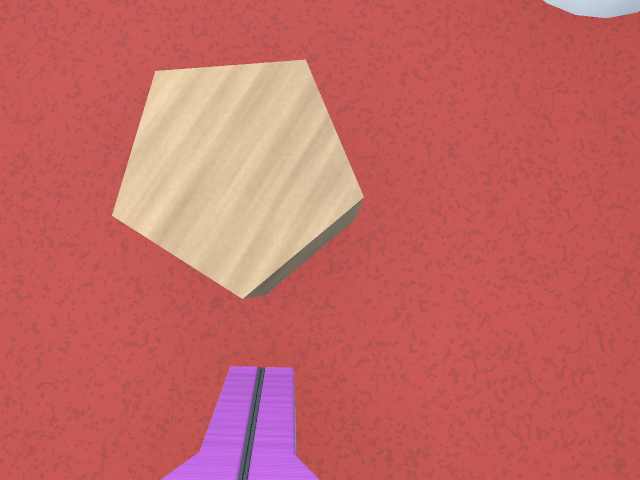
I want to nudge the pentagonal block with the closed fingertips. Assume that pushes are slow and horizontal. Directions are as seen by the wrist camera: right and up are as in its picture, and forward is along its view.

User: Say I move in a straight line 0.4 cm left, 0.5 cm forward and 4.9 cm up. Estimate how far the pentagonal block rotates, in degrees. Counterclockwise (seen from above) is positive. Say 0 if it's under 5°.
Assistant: 0
